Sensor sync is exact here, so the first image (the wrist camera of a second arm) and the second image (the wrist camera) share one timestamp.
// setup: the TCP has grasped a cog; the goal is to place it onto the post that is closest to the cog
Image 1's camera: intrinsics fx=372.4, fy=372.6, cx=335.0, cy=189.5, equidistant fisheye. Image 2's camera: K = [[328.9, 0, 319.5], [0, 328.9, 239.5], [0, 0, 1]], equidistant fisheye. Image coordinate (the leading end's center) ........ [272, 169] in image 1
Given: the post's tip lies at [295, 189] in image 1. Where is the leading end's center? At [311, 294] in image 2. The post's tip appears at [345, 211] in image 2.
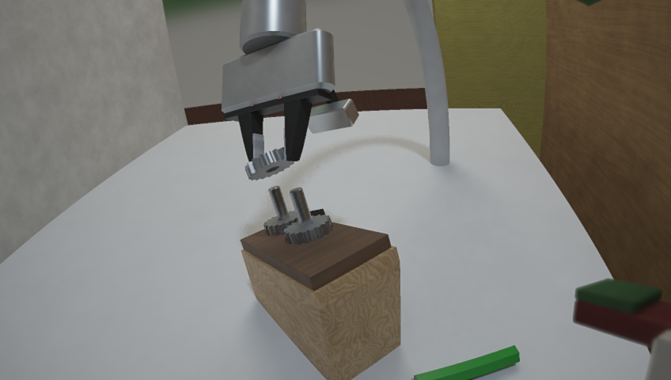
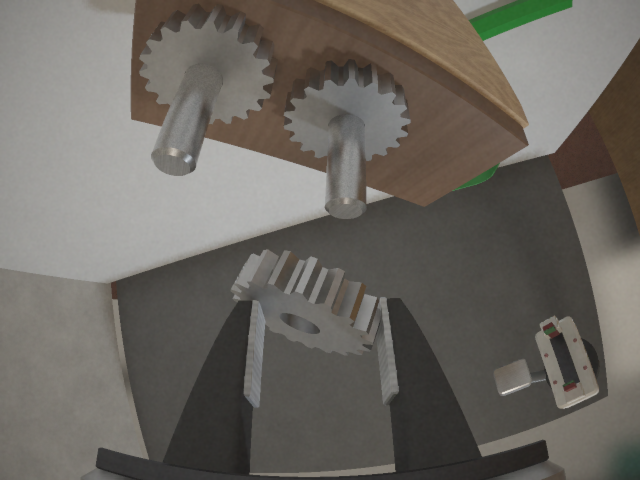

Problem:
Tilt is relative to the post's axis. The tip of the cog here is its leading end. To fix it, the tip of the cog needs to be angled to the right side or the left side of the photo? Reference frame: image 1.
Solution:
It needs to be angled to the left side.
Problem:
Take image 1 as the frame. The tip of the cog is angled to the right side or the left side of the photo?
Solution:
It is angled to the right side.
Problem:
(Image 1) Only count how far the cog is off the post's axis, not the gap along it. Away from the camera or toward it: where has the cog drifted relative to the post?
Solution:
Toward it
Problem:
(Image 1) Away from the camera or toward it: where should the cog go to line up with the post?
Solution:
Away from it
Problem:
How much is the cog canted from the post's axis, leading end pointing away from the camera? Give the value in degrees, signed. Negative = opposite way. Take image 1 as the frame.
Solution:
-21
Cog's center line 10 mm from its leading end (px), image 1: [268, 159]
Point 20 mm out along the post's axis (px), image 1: [288, 168]
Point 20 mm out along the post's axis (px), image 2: [344, 275]
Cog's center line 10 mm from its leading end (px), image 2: [299, 322]
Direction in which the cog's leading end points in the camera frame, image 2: [0.35, -0.77, 0.53]
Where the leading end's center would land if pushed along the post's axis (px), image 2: [316, 225]
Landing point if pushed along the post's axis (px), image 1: [280, 194]
